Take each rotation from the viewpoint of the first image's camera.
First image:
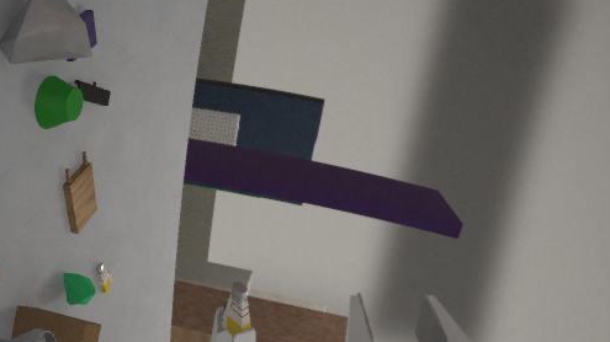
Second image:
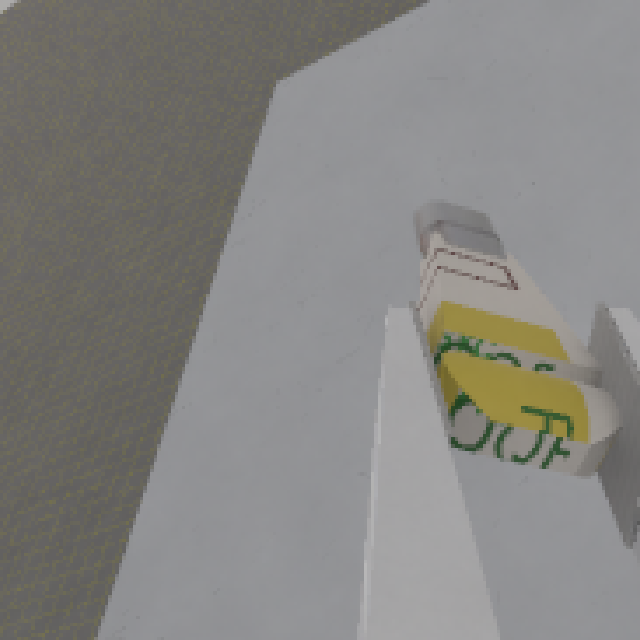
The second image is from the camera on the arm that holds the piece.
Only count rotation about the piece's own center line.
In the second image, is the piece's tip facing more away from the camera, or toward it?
Away

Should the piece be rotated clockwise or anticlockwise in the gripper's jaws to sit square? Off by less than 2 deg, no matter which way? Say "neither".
Clockwise

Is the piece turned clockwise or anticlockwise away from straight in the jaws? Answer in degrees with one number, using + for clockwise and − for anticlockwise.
-16
